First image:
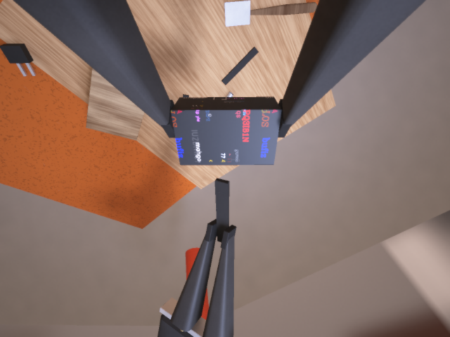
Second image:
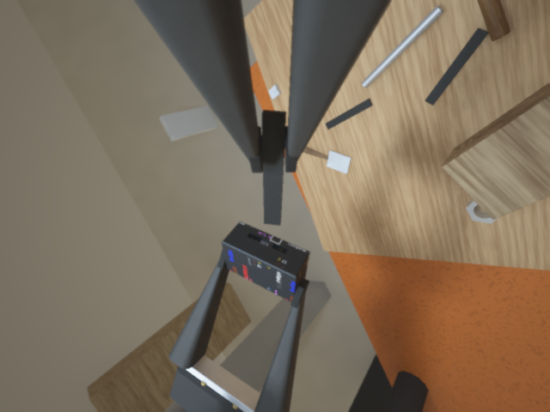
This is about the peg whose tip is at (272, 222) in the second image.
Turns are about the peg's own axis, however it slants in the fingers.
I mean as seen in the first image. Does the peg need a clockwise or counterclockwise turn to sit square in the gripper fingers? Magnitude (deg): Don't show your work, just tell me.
Clockwise, 8°
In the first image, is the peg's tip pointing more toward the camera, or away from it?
Toward
